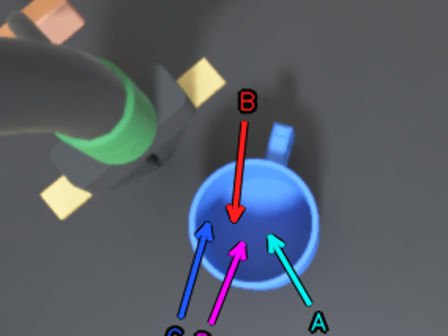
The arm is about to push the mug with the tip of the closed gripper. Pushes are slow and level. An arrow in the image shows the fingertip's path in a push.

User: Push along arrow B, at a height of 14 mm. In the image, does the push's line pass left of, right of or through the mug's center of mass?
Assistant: Left of it

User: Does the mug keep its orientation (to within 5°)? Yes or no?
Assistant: No
